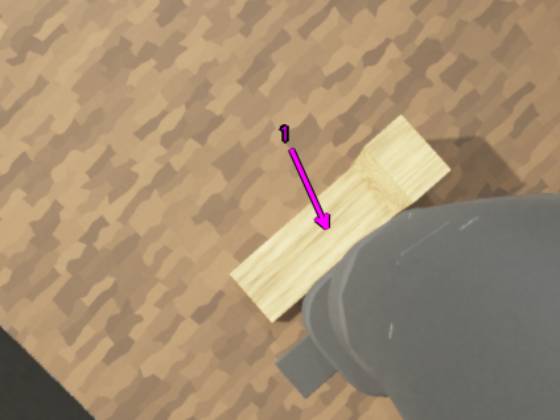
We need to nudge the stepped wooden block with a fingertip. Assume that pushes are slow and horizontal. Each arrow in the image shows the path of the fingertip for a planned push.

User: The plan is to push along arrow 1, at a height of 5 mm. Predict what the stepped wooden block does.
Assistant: It slides, and turns counterclockwise by about 25° (seen from above).
